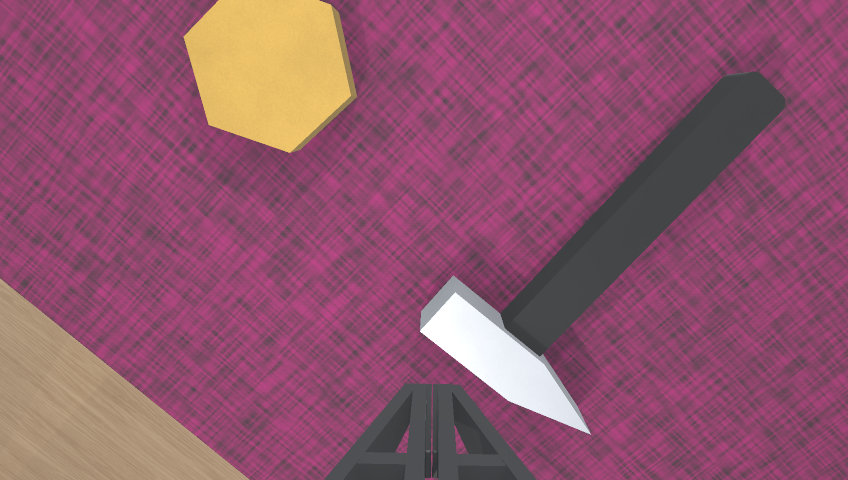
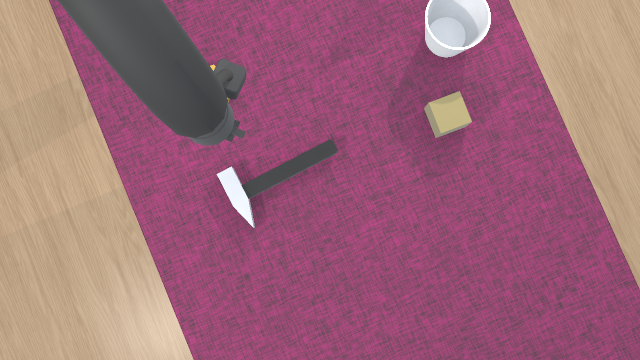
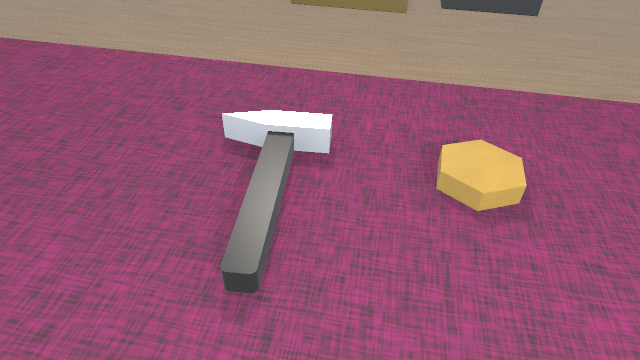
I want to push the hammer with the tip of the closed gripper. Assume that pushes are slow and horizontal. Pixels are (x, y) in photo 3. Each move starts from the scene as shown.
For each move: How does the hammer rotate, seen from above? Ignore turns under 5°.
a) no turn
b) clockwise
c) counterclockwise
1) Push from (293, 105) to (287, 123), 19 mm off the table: a
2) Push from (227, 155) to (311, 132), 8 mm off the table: c
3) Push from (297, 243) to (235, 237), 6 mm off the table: b
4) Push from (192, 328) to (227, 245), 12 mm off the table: a
